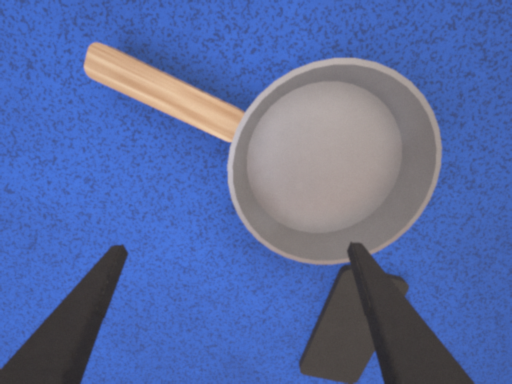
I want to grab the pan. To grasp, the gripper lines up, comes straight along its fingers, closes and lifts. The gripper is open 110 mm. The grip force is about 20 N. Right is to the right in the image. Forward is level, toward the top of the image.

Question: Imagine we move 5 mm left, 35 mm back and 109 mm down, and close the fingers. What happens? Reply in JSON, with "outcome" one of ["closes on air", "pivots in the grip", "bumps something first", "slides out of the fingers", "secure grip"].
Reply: {"outcome": "bumps something first"}

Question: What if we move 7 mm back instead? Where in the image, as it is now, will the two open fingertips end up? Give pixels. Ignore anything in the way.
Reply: (128, 261) and (346, 259)

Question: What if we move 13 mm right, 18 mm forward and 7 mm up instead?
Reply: (142, 221) and (386, 218)

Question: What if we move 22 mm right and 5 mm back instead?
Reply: (171, 258) and (390, 255)

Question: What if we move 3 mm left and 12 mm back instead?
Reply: (123, 269) and (339, 267)

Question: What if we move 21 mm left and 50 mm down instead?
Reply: (126, 208) and (293, 206)

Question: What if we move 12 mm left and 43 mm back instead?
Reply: (116, 317) and (317, 315)

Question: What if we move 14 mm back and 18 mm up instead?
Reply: (113, 296) and (357, 294)

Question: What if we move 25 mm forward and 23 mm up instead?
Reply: (89, 223) and (374, 220)
